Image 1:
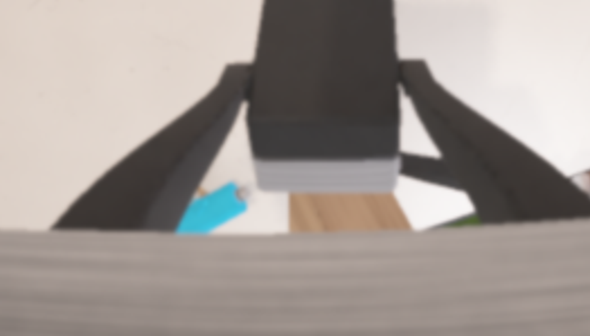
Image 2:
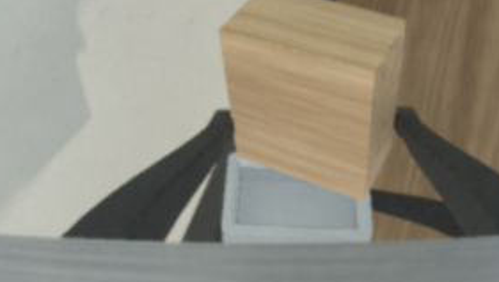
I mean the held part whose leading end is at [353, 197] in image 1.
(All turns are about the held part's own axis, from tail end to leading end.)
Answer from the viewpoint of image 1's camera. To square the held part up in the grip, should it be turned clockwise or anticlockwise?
clockwise
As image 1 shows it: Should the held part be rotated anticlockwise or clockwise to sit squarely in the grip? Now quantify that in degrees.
25.6° clockwise
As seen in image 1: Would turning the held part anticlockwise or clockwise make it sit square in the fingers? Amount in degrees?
25.6° clockwise
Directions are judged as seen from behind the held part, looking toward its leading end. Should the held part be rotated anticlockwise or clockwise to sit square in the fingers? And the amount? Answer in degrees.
25.6° anticlockwise
